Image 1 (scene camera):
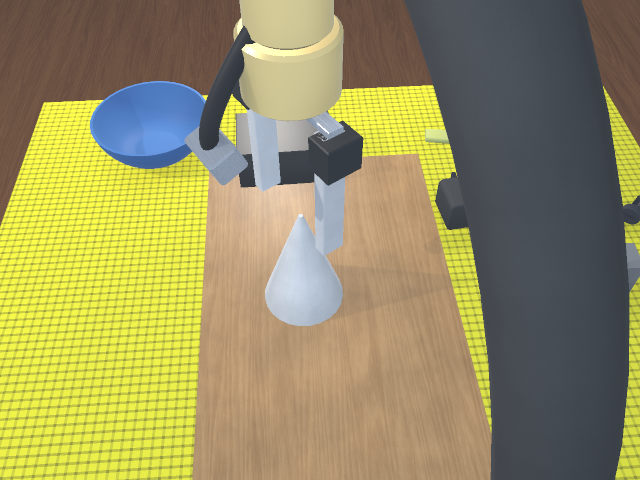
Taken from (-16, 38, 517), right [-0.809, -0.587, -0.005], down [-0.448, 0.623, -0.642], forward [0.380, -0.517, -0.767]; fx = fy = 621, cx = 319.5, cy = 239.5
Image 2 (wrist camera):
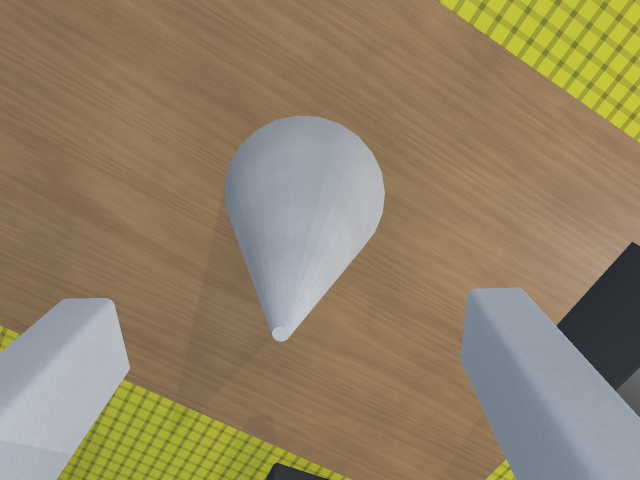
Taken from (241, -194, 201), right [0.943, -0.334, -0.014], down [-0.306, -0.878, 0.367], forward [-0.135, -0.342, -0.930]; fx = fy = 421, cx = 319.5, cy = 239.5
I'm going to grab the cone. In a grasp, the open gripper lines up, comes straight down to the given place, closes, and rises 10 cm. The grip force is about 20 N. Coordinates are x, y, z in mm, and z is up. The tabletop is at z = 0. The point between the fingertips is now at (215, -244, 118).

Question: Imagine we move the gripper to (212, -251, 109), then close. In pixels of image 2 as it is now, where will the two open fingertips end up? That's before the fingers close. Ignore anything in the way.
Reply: (141, 341) and (445, 334)

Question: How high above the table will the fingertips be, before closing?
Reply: 109 mm

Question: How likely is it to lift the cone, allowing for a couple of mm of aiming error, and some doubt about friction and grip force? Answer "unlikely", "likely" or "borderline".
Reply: likely
